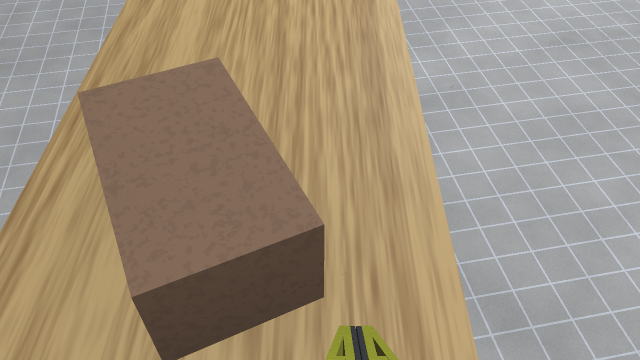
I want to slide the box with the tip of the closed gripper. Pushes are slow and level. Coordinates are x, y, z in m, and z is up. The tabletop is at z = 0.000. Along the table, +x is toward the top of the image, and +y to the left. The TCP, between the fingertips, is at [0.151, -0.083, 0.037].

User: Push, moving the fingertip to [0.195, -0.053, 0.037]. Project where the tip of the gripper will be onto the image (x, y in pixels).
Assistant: [266, 233]

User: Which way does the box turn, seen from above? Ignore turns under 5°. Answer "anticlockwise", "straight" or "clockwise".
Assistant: straight
